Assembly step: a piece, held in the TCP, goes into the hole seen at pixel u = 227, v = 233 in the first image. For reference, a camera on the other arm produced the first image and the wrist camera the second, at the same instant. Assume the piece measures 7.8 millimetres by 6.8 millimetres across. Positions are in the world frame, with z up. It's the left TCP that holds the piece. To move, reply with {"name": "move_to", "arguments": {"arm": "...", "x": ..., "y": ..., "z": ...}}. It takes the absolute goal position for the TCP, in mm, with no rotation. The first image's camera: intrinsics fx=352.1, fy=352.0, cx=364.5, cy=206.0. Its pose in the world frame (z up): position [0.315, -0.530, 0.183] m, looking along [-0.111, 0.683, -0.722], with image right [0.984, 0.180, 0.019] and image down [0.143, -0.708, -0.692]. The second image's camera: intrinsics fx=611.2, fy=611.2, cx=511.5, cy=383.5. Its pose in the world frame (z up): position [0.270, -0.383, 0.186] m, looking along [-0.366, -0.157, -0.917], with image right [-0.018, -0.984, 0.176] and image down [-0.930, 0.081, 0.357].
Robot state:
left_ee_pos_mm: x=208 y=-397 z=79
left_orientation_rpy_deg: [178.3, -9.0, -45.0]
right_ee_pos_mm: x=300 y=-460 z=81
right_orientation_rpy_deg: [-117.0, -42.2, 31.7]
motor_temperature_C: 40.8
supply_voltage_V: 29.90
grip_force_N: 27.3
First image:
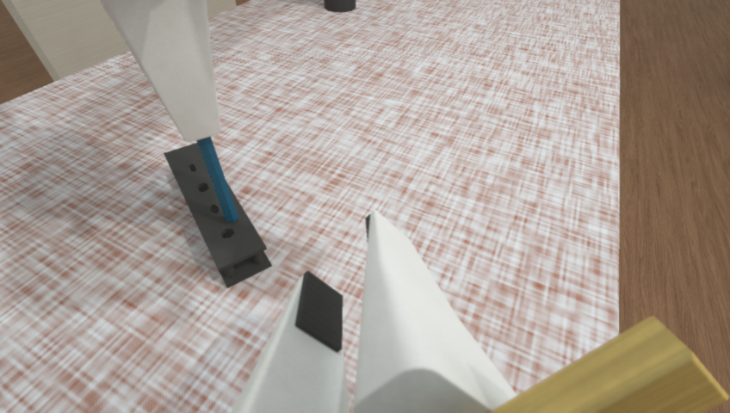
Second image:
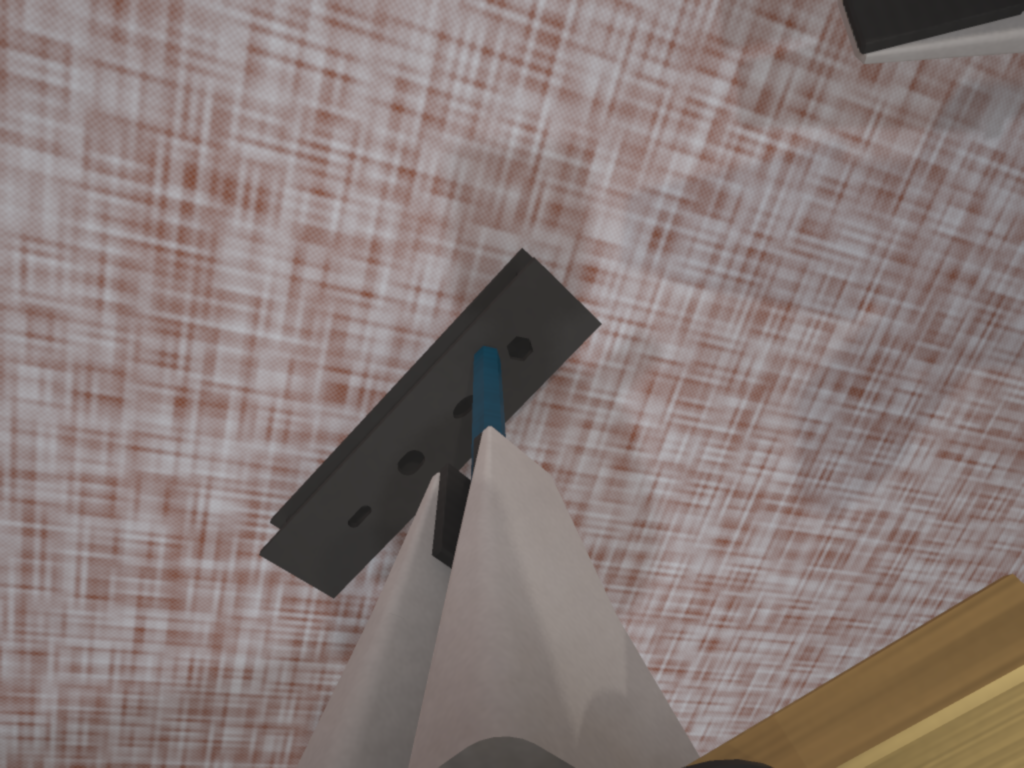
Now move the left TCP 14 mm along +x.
{"name": "move_to", "arguments": {"arm": "left", "x": 222, "y": -397, "z": 79}}
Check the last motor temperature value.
40.8 C
